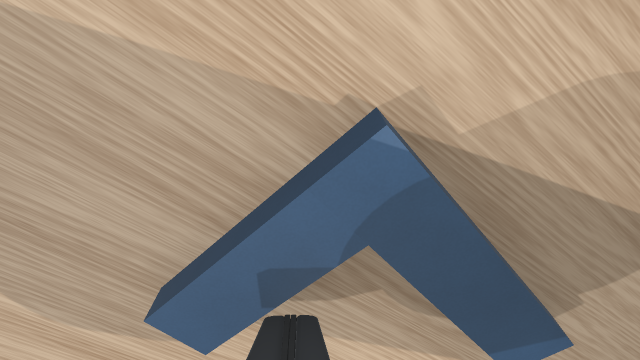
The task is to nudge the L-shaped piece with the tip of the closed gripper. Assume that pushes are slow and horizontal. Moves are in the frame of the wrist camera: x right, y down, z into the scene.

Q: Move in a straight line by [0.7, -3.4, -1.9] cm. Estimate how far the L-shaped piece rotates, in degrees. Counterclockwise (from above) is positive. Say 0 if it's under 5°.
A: -22

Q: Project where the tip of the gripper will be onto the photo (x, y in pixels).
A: [307, 233]

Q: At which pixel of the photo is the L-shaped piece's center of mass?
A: [374, 266]

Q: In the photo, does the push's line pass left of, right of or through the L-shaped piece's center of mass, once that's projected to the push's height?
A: Left of it

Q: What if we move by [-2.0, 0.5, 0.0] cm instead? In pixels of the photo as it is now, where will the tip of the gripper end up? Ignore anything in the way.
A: [234, 333]
